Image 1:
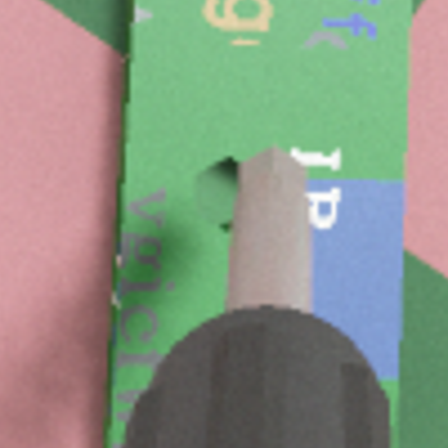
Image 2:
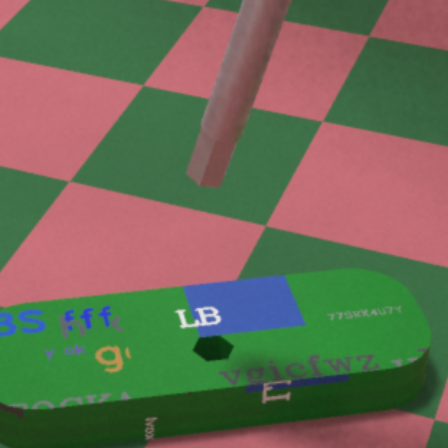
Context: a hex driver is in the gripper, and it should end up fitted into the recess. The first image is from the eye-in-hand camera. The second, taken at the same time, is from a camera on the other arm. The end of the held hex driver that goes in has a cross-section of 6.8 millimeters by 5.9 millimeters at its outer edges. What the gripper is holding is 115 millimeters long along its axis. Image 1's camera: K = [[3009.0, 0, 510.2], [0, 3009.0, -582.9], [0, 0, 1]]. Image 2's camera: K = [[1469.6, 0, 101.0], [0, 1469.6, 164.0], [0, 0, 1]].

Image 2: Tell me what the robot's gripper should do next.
Tilt the hex driver's rear end 14° to the left and 4° further from the camera, pivoting on its tip. Shift the hex driver 2.7 mm to the right and 0.5 mm further from the camera. Then push it straight in.
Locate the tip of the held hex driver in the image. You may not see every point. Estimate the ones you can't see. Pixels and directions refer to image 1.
(272, 181)
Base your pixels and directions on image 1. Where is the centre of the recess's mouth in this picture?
(227, 194)
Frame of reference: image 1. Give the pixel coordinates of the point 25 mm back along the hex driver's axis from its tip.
(270, 260)
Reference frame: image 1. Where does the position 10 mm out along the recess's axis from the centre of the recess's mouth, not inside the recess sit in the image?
(237, 198)
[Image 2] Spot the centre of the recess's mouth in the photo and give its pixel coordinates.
(213, 348)
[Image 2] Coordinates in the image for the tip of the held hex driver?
(204, 176)
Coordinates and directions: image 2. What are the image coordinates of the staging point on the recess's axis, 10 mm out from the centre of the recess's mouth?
(215, 304)
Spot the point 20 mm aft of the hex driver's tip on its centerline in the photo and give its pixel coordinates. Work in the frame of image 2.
(239, 78)
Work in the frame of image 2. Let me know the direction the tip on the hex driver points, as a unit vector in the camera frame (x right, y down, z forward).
[-0.23, 0.77, 0.60]
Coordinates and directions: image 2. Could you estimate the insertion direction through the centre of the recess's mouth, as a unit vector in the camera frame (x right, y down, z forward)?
[0.01, 0.83, 0.55]
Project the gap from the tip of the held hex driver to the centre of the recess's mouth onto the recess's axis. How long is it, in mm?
37.0 mm
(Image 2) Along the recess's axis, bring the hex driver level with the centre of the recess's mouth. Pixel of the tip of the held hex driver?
(198, 349)
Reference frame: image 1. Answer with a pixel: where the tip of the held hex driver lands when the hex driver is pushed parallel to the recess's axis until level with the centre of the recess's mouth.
(229, 166)
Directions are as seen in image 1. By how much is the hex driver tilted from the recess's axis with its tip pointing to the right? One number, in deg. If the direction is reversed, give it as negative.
+7
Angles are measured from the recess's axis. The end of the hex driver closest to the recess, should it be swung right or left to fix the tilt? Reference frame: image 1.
It should be swung left.
